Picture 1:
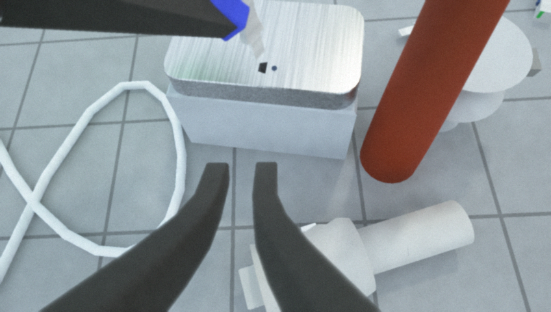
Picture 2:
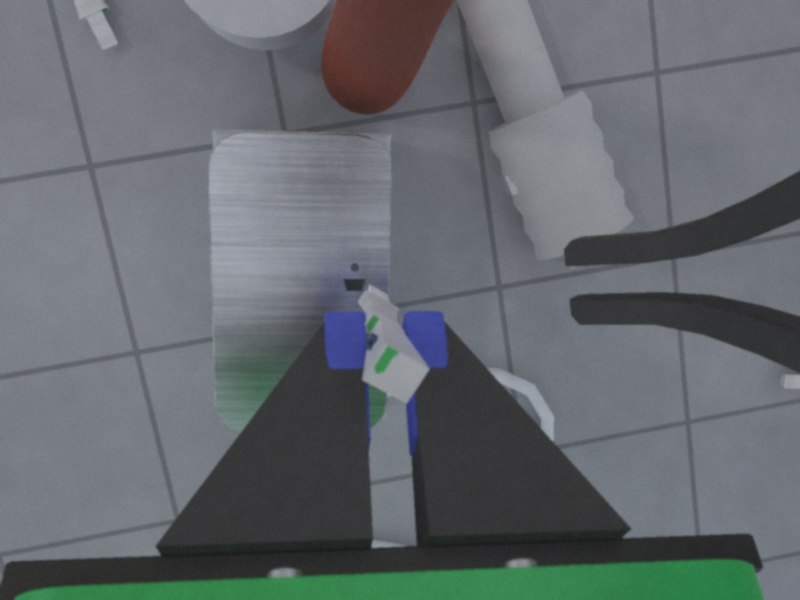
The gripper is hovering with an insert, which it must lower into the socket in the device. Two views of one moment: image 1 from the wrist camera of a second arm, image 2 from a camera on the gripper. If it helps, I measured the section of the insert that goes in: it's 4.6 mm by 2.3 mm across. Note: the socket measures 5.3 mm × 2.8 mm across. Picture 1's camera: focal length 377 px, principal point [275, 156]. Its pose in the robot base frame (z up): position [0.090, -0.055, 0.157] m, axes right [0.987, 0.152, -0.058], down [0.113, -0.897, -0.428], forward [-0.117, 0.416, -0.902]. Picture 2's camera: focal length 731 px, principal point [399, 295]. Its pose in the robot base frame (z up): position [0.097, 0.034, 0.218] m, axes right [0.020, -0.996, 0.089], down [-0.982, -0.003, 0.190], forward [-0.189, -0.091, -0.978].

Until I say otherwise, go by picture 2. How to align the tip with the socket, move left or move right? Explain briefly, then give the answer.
Tip at [375, 293], socket at [354, 284]
Gap along the axis ≈ 11.9 mm
Pushed straight in, it lands at [372, 283]
Its miss has a component of 18.0 px right
Scale that way ≈ 4.26 px/mm
Offset = 18.0 / 4.26 = 4.2 mm
So: left
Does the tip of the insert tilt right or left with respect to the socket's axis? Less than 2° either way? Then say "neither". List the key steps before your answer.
Tip at [375, 293]
30 mm back along its center line: [387, 340]
If it were straight, that would be at [384, 324]
The difference has a component of 2.4 px right
At about 5.55 px/mm, that's 2.4 / 5.55 = 0.4 mm
Its back end leans asin(0.4 / 30) = 1° that way, so its tip points left
So: neither
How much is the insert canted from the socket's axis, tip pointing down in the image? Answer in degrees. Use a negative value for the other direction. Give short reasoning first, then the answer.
Tip at [375, 293]
30 mm back along its center line: [387, 340]
If it were straight, that would be at [384, 324]
The difference has a component of 15.8 px down in the image
At about 5.41 px/mm, that's 15.8 / 5.41 = 2.9 mm
Its back end leans asin(2.9 / 30) = 6° that way, so its tip points up in the image
So: -6
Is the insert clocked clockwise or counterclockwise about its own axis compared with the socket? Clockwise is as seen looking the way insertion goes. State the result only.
clockwise
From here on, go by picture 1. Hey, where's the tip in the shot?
[258, 54]
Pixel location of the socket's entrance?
[262, 67]
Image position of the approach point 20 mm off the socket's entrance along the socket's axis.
[256, 26]
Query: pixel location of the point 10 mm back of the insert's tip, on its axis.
[251, 32]
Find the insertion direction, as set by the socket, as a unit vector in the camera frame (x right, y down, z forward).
[0.06, 0.43, 0.90]
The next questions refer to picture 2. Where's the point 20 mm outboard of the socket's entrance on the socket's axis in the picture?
[357, 301]
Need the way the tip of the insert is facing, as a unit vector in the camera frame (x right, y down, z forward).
[-0.10, -0.28, 0.95]
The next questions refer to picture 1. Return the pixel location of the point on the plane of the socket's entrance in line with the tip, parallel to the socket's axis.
[261, 77]
